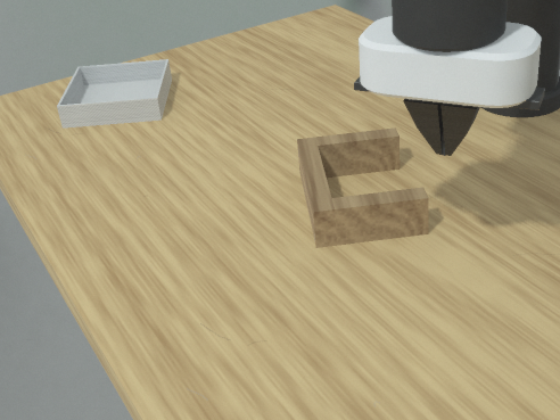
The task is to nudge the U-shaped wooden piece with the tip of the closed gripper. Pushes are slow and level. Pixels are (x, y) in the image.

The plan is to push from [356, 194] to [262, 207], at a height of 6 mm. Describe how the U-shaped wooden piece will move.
It slides along with almost no turn.
